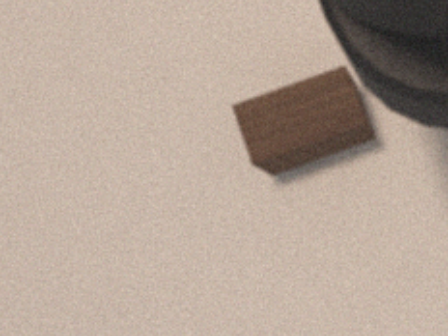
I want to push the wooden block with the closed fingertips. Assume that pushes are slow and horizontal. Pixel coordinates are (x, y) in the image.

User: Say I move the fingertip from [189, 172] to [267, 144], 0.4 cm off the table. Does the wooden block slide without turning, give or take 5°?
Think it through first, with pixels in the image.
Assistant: In the image, it goes mostly right.
The center of mass is at [307, 122]. Projected to the push's height, it's at [312, 127].
The push's line passes through the center of mass.
Pushing right, through the center of mass, slides it with almost no turn.
Answer: Yes.
